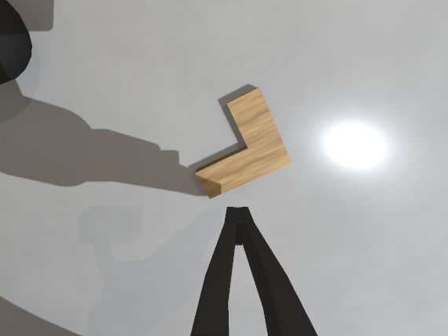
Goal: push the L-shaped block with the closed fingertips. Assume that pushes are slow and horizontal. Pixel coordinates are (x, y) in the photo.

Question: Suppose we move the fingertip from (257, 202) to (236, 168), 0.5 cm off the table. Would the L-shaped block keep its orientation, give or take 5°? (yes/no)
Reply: no
